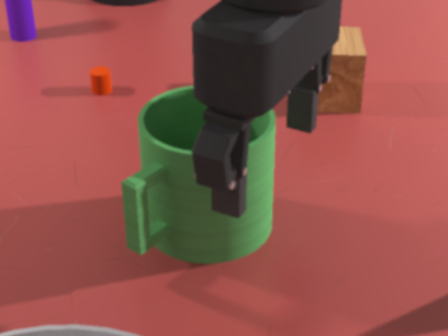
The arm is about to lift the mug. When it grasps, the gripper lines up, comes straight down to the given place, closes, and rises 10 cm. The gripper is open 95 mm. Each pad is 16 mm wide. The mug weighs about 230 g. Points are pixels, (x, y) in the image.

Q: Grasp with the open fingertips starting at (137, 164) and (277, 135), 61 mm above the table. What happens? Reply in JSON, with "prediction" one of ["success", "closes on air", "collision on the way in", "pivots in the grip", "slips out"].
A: {"prediction": "success"}
